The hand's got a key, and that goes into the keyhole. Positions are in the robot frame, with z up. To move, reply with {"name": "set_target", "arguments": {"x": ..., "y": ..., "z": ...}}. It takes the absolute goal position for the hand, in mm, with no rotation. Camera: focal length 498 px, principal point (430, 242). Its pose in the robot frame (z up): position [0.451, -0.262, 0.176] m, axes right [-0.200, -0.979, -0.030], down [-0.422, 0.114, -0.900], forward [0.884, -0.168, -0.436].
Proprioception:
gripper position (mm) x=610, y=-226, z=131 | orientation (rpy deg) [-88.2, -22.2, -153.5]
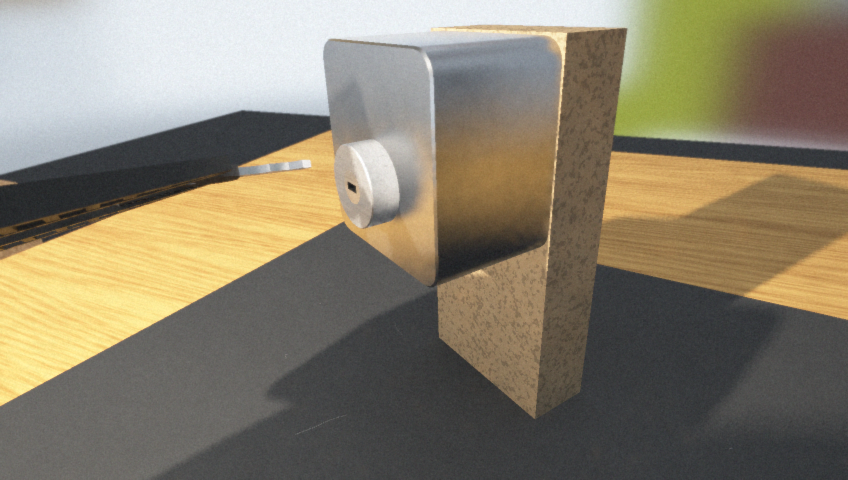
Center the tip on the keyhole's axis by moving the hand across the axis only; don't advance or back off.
{"name": "set_target", "arguments": {"x": 610, "y": -226, "z": 120}}
